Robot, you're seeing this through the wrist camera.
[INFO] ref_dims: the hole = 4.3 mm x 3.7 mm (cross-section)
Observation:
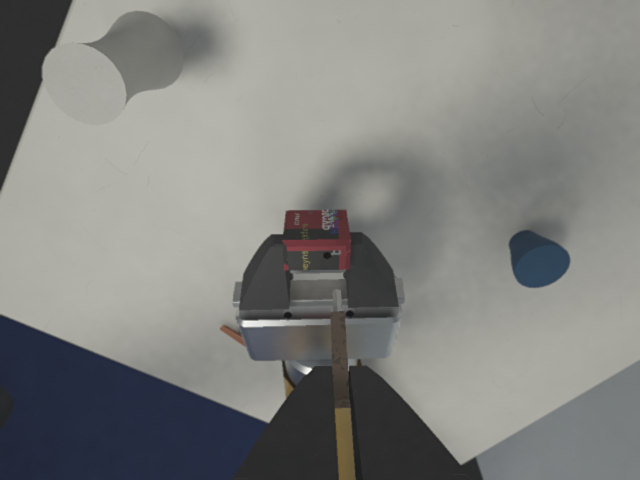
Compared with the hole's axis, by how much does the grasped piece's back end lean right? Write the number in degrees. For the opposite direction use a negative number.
-1
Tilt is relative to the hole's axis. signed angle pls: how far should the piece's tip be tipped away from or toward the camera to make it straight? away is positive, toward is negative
+13°
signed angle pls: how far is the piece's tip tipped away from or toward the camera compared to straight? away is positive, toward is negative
-13°
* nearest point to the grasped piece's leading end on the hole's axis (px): (329, 294)
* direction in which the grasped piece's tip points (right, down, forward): [-0.01, -0.71, 0.71]
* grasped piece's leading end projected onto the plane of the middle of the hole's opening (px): (333, 252)
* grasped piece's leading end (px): (336, 291)
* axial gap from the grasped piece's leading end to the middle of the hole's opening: 28 mm
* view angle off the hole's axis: 34°
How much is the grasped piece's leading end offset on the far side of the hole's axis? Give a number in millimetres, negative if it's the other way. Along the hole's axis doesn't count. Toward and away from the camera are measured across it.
-1
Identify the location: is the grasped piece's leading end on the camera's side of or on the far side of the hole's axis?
camera's side
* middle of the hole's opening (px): (327, 255)
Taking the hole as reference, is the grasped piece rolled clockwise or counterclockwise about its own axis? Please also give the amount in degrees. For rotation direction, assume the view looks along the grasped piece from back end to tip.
Hard to tell from this view: somewhere between 3° clockwise and 32° counterclockwise. I'd look again from closer, or from another side.
